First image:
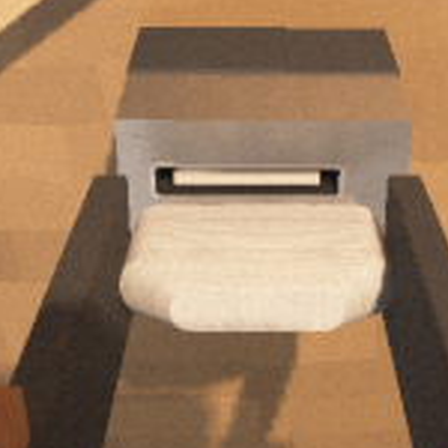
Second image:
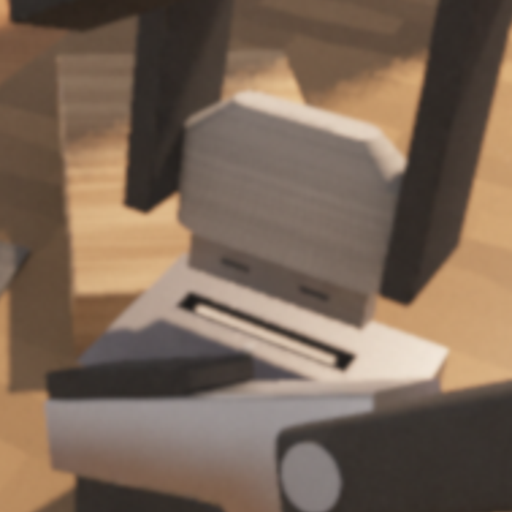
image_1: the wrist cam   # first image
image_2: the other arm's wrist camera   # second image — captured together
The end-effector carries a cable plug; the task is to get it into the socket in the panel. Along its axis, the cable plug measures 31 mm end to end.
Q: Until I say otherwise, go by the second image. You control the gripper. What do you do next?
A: Tilt the cable plug's back end 2.7° left and 6.7° towards the camera, pivoting on its leading end. Shift the cable plug 1.6 mm left and 0.7 mm away from the camera. Then push it straight in.

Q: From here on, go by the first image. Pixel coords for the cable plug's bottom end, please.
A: [257, 210]

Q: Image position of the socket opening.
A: [247, 182]

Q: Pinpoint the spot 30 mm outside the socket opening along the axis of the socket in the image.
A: [245, 292]

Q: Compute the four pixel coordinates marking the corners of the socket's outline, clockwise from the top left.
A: [154, 167], [340, 168], [338, 195], [155, 194]

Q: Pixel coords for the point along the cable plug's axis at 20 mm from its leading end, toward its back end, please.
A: [257, 271]

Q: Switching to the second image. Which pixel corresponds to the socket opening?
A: [264, 330]

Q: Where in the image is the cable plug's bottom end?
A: [277, 292]

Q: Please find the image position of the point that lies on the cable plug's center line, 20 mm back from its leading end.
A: [295, 179]

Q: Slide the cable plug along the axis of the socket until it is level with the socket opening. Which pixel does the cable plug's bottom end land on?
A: [273, 334]

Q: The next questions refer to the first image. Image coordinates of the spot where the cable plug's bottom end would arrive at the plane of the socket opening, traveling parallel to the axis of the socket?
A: [257, 182]

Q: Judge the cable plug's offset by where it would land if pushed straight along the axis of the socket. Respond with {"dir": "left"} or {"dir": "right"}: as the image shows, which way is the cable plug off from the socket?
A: {"dir": "right"}

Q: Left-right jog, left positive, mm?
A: 1.7 mm
